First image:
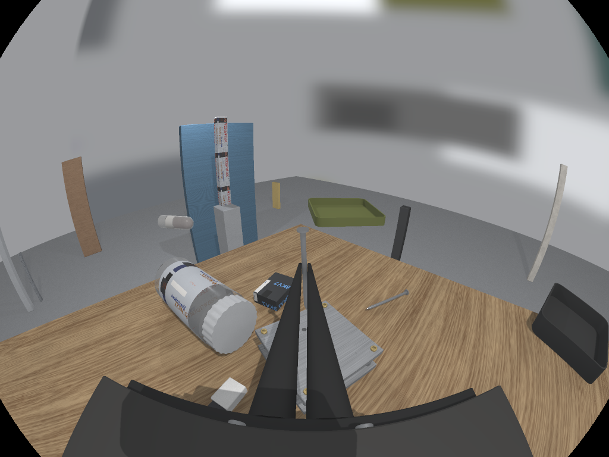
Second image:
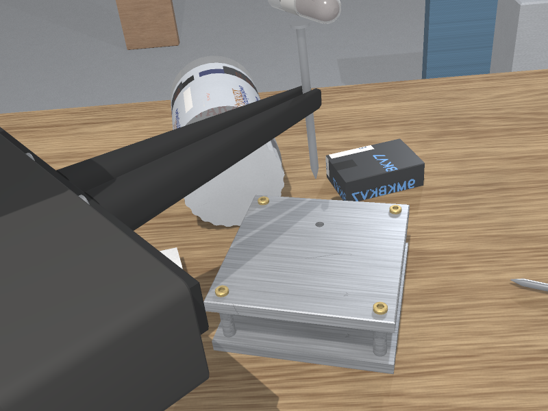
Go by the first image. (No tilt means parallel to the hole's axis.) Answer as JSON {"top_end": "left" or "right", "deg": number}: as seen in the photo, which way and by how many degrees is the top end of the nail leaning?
{"top_end": "left", "deg": 3}
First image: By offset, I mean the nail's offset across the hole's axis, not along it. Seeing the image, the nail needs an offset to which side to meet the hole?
The left
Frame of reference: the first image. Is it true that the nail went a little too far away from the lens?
No
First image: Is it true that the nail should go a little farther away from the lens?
Yes
